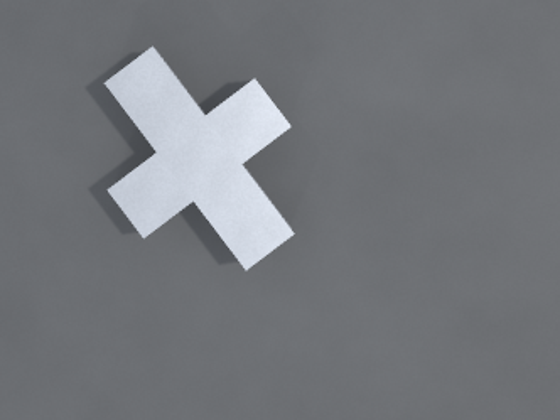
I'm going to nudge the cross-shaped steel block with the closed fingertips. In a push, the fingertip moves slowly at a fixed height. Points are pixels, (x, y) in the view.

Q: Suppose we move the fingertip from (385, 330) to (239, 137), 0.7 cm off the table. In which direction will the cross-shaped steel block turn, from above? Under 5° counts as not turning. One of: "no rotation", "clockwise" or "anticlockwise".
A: anticlockwise

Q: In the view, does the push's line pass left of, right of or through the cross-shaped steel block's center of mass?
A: Right of it

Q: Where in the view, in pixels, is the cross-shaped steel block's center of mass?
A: (200, 156)
